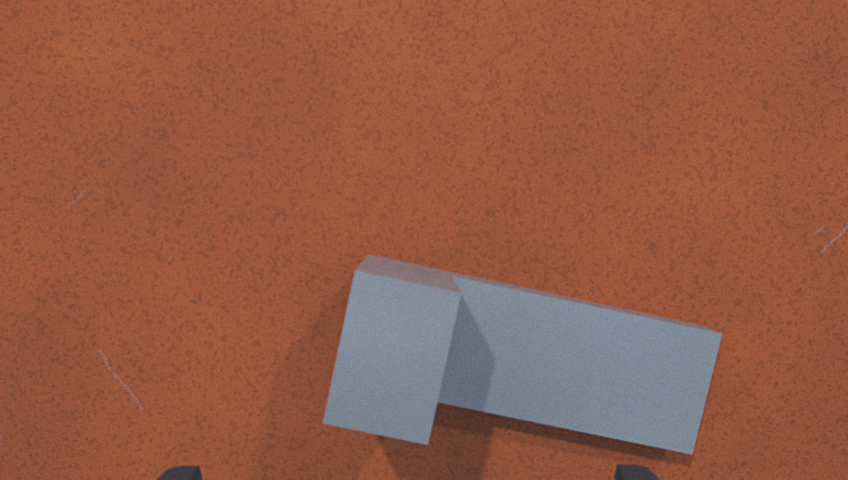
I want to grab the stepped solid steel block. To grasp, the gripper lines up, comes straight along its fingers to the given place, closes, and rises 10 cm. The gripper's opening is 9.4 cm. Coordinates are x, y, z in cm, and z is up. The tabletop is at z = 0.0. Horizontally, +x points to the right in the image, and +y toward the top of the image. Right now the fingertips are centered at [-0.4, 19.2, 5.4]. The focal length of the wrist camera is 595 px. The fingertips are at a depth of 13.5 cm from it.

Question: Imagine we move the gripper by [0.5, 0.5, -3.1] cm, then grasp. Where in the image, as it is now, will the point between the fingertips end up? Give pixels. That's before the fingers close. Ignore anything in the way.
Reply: [426, 404]

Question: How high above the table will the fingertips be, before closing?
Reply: 2.3 cm

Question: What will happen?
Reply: A finger catches its edge, and pushes it aside.
